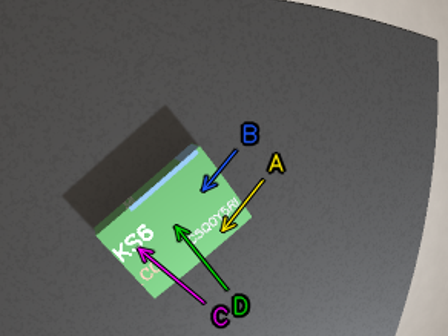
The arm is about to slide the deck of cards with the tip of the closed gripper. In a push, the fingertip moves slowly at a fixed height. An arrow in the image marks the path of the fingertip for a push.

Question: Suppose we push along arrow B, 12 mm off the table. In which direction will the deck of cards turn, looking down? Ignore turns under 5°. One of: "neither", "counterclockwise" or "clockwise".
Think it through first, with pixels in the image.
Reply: The push goes from (235, 150) to (203, 190).
In the image, it goes mostly down.
The center of mass is at (174, 222).
The push's line passes through the center of mass.
Pushing down, through the center of mass, slides it with almost no turn.
Answer: neither
